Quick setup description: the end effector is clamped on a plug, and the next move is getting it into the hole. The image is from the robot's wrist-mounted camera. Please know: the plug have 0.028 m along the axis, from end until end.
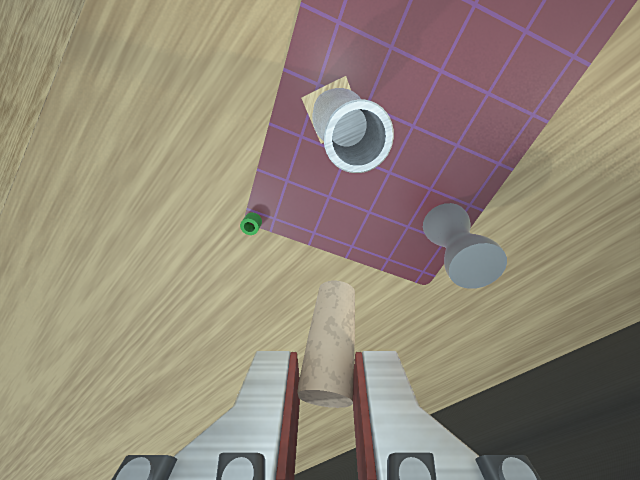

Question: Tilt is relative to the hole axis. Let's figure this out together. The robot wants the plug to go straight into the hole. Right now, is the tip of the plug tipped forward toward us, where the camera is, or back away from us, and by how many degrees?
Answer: Forward toward us, 16 degrees.

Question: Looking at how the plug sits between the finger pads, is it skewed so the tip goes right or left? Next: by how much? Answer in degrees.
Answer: 7 degrees right

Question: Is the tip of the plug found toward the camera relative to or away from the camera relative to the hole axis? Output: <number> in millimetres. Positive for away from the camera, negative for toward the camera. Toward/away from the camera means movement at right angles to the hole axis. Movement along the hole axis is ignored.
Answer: 39.3

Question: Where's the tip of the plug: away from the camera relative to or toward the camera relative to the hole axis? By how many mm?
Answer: 39.3 mm away

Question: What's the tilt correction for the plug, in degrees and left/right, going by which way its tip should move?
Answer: 13° left

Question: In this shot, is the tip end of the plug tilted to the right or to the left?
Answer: It's tilted to the right.

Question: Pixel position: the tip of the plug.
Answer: (336, 291)

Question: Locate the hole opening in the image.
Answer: (358, 138)

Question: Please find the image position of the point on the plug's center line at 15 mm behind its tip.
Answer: (331, 341)

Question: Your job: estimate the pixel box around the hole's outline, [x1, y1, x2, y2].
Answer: [332, 109, 385, 165]

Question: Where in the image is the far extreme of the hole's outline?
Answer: (363, 164)

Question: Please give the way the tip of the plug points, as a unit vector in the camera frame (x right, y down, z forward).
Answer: [0.13, -0.71, 0.69]

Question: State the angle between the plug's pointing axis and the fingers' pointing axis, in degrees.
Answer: 13

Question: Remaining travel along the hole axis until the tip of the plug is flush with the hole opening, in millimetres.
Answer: Unclear from nearly end-on: about 2 to 13 mm. A side view would settle it.

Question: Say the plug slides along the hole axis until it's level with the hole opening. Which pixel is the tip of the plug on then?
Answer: (336, 282)
